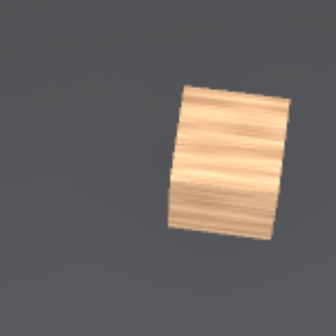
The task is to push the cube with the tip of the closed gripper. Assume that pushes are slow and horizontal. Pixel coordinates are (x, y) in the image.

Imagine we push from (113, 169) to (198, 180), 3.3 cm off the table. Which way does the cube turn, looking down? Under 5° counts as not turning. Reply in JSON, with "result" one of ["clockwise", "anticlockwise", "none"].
{"result": "anticlockwise"}

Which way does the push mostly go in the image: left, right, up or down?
right
